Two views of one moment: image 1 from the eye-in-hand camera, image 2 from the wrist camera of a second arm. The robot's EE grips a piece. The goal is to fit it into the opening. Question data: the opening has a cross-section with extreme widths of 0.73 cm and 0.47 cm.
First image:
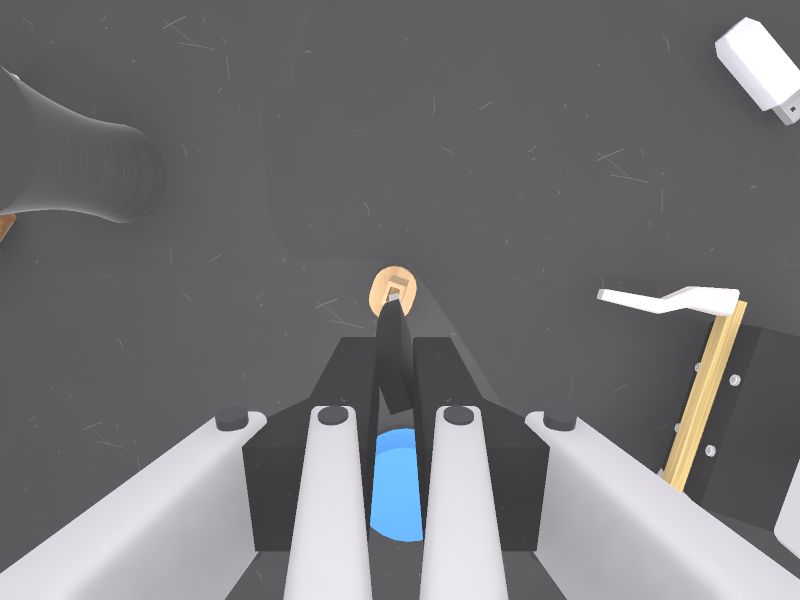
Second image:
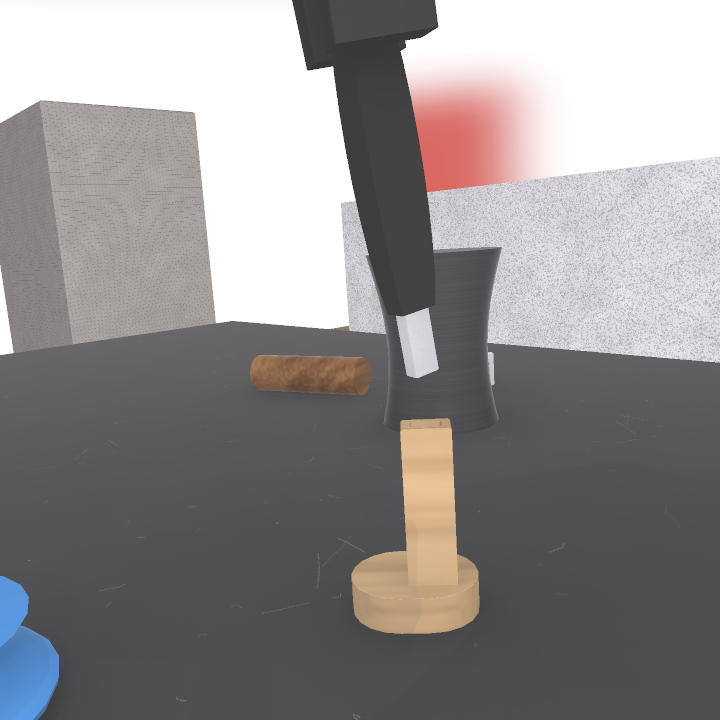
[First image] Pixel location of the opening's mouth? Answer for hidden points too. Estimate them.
(392, 295)

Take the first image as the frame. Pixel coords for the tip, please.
(395, 300)

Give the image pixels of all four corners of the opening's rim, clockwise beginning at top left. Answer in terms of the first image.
(390, 286), (400, 289), (395, 305), (385, 301)

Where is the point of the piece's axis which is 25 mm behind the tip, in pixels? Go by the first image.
(395, 320)

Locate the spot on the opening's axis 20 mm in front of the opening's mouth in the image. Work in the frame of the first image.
(389, 301)

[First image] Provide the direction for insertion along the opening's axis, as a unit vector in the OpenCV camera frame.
[0.07, -0.13, 0.99]

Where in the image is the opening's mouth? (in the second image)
(425, 423)

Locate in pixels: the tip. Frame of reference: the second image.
(422, 372)

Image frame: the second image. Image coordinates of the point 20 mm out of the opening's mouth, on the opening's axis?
(421, 335)

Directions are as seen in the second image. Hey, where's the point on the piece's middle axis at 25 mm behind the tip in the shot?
(402, 260)

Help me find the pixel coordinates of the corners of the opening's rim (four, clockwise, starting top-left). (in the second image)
(409, 421), (441, 420), (442, 425), (409, 427)

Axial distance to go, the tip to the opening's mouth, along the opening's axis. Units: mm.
12 mm

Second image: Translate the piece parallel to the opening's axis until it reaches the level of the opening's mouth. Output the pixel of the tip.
(425, 426)

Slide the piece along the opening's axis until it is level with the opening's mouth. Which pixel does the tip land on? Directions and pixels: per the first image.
(397, 297)

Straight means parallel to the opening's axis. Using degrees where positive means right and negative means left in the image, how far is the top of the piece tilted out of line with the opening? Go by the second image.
-7.0°

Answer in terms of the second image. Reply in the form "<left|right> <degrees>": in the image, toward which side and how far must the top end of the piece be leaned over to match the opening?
right 7.0

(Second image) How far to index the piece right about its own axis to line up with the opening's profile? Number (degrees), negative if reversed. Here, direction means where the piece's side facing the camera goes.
-37.1

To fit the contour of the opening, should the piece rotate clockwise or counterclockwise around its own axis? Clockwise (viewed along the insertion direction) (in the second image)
Clockwise

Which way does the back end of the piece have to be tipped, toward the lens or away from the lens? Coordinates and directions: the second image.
Away from the lens

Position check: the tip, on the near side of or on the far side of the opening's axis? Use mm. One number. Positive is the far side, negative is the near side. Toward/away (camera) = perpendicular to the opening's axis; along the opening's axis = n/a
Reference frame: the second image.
-2

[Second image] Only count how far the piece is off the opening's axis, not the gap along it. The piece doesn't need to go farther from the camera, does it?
Yes, it does.

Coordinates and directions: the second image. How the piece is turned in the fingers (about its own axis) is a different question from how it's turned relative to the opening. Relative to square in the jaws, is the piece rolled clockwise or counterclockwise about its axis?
Counterclockwise

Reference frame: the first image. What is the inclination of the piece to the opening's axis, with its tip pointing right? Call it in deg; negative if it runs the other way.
-4.0

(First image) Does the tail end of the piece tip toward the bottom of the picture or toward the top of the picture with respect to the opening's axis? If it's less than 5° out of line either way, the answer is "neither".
Down

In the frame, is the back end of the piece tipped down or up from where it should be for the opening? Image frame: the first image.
down
